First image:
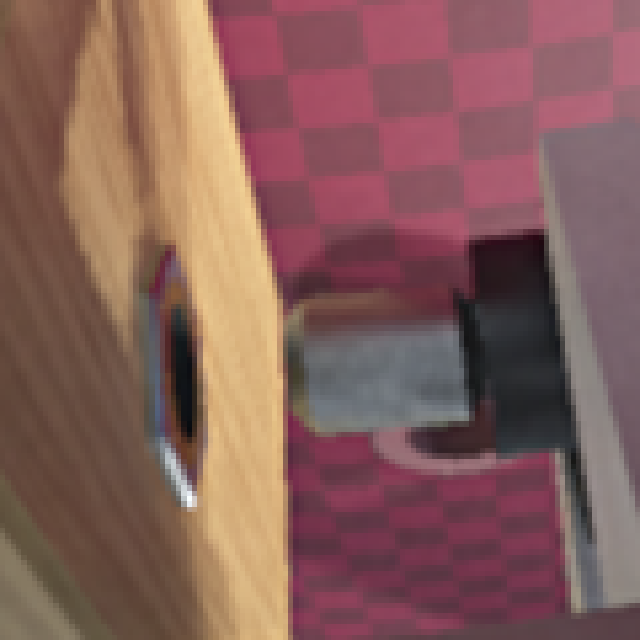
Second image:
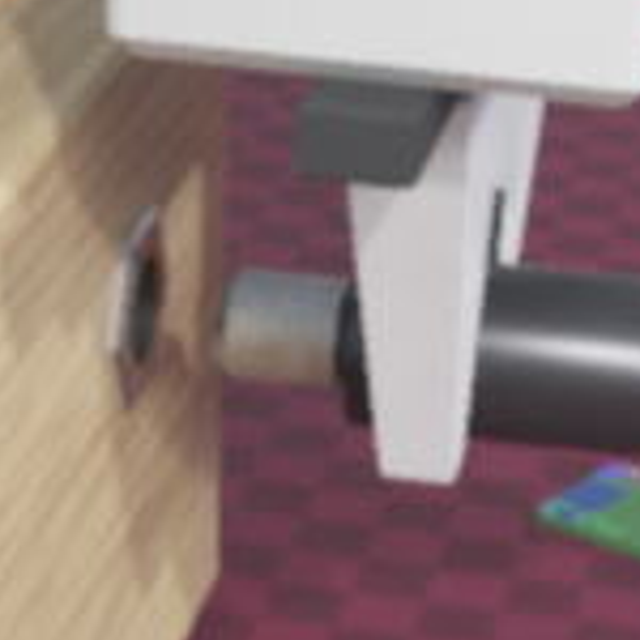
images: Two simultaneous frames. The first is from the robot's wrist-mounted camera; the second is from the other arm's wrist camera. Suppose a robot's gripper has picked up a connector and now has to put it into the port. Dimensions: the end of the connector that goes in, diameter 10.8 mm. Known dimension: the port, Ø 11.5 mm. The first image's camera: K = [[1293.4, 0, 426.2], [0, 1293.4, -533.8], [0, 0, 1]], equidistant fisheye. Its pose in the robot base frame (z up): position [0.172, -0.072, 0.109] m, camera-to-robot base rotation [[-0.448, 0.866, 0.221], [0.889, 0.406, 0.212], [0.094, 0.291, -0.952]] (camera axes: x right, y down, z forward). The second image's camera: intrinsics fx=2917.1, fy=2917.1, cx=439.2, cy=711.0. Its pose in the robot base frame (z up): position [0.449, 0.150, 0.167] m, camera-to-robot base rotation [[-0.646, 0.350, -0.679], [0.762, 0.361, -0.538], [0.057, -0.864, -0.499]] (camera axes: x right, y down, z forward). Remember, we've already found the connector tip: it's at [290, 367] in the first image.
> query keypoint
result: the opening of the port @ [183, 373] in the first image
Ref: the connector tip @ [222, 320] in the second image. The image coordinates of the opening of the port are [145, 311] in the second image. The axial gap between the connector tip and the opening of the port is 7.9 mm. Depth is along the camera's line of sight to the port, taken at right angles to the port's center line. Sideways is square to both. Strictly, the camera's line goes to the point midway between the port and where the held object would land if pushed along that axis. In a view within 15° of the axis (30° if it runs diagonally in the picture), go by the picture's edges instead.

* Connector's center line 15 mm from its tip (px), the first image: [495, 347]
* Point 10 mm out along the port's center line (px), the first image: [318, 366]
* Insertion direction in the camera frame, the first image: [-0.99, 0.10, -0.07]
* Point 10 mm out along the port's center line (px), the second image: [242, 322]
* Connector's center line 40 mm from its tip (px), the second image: [618, 365]
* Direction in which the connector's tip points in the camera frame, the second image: [-0.99, -0.13, 0.11]
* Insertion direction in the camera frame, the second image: [-0.99, -0.13, 0.11]
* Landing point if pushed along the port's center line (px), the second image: [145, 311]
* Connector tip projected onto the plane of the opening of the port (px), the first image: [183, 372]
